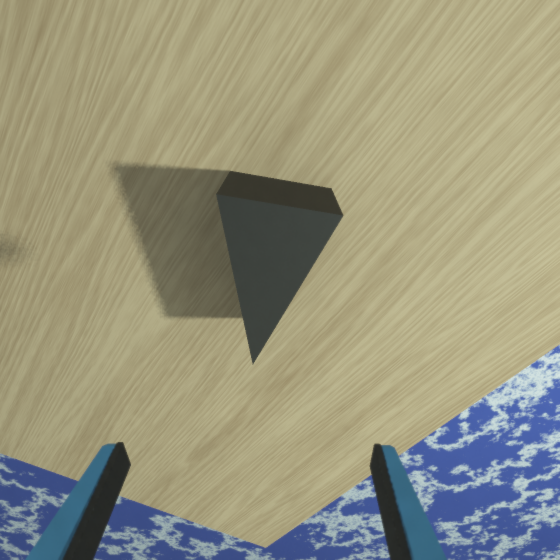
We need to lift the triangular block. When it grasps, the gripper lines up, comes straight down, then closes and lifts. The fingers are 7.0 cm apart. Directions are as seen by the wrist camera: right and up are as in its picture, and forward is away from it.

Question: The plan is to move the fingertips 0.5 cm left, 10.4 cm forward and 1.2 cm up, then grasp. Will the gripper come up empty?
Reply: No.

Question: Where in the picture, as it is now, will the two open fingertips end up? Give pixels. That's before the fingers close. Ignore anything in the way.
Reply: (197, 344) and (316, 345)
